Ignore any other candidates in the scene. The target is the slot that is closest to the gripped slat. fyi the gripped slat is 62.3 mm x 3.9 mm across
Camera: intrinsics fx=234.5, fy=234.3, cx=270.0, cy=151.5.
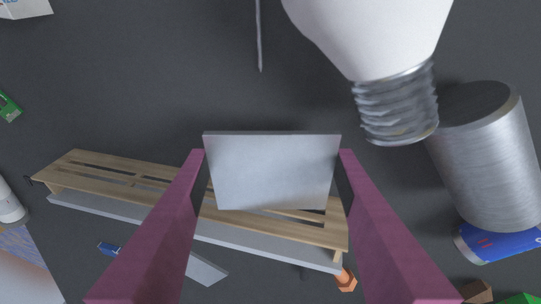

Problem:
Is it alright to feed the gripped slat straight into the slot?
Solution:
Not yet. Twist the gripped slat 15° clockwise, as seen from its rear end. Then push it straight in.
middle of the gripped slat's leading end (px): x=271, y=207
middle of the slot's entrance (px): x=271, y=213
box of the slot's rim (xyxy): [221, 200, 324, 228]
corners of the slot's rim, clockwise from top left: x=224, y=200, x=324, y=221, x=324, y=228, x=221, y=206
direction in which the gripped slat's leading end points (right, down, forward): [0.00, 0.79, 0.62]
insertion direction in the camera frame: [0.00, 0.79, 0.62]
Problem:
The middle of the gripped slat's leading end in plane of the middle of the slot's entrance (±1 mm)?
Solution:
no
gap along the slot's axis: 6 mm
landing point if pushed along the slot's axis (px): x=271, y=213
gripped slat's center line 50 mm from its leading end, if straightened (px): x=271, y=137
